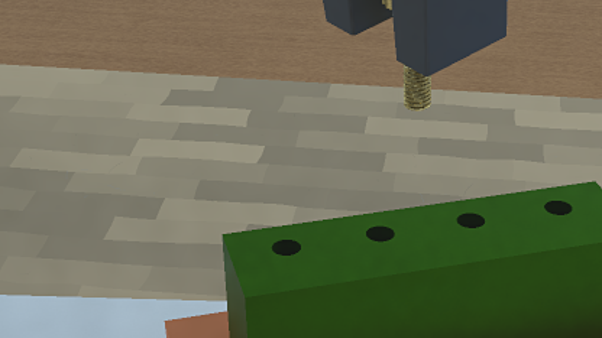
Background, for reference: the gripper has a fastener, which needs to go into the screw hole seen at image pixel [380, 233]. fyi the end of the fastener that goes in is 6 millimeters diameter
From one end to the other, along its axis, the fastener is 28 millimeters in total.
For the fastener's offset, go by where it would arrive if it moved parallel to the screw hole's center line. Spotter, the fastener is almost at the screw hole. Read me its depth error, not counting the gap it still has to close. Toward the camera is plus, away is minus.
-5.5 mm

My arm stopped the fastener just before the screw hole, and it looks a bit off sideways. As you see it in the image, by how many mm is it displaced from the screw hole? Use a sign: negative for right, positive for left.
-7.1 mm

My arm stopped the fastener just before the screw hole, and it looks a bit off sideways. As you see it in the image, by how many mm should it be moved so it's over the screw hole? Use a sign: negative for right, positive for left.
+7.1 mm

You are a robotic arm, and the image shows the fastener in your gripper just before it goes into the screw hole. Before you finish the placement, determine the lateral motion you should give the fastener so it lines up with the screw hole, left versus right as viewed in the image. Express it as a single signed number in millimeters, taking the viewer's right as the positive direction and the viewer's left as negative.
-7.1 mm
